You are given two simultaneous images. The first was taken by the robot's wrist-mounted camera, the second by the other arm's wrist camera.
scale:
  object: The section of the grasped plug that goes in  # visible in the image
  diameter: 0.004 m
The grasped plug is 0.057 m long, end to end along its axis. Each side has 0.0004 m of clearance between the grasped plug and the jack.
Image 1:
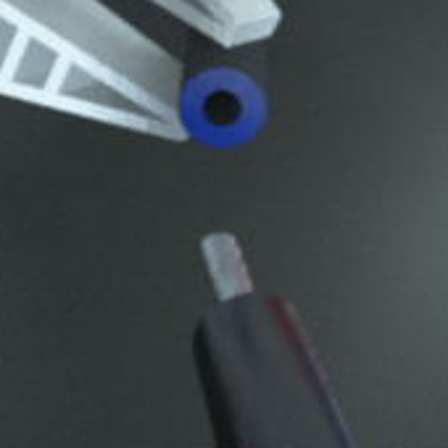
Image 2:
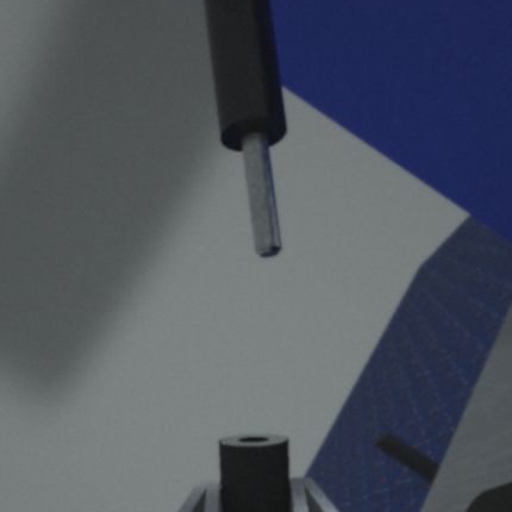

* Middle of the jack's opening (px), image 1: (222, 108)
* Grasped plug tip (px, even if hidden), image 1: (217, 247)
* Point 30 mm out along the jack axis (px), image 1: (215, 226)
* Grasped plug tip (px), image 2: (269, 254)
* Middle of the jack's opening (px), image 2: (253, 439)
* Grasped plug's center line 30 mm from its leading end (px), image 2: (243, 55)
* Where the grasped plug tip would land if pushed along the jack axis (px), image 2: (274, 437)
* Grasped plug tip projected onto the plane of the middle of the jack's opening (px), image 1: (223, 137)

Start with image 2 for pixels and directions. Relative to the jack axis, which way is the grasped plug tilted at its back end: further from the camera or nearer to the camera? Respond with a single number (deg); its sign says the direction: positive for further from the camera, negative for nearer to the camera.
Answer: 9

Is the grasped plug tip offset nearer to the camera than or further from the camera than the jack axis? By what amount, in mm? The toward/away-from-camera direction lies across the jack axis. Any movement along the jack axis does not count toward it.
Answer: Further, 1.9 mm

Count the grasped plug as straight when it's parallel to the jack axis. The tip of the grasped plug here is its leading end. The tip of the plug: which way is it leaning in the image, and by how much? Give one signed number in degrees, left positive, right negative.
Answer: -6°

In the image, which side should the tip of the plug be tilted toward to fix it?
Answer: Left

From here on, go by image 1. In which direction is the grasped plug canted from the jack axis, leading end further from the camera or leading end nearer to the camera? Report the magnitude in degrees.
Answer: Further, 2 degrees

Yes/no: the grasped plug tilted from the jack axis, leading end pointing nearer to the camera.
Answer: No
